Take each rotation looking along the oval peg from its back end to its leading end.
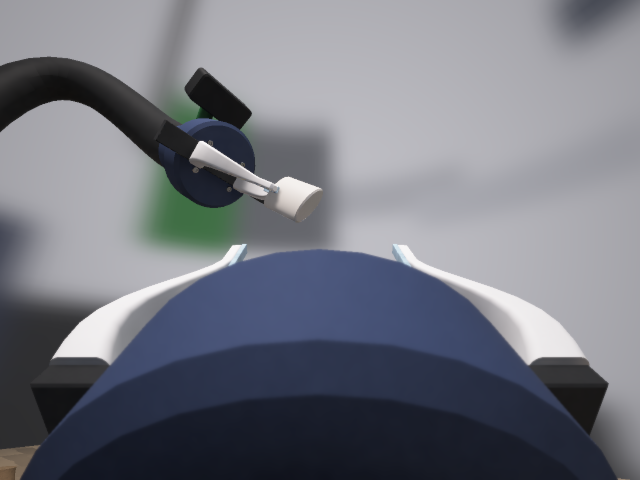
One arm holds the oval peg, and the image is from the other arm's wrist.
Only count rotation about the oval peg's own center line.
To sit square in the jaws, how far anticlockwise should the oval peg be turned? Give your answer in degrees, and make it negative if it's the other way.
-16
